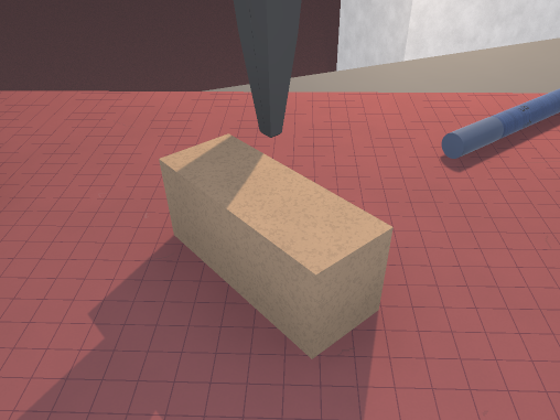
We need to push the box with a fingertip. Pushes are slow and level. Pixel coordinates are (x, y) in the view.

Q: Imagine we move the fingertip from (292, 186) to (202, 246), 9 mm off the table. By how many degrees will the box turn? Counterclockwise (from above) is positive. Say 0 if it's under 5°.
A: 40
